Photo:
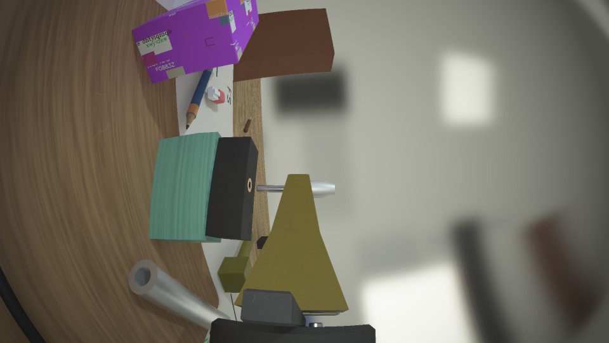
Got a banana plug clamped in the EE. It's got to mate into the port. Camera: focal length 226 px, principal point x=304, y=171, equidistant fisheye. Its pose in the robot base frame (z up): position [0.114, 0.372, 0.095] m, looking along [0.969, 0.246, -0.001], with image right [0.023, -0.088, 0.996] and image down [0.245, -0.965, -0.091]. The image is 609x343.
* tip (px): x=257, y=188
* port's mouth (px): x=249, y=185
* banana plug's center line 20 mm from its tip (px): x=291, y=189
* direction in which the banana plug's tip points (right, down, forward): [-1.00, 0.00, 0.03]
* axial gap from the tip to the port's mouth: 4.8 mm
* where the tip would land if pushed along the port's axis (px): x=249, y=188
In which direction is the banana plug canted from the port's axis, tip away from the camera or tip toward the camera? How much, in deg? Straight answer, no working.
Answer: 0°
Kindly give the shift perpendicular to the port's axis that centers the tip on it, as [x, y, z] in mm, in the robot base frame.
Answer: [1.0, 2.1, 0.2]
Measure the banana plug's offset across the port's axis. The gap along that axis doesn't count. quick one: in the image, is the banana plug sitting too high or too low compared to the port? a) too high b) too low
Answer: b
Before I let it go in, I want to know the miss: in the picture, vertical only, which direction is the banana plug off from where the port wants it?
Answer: Down
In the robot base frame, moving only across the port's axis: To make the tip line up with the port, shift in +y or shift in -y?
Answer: +y
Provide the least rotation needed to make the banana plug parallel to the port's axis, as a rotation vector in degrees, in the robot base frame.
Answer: [0, 0, 0]
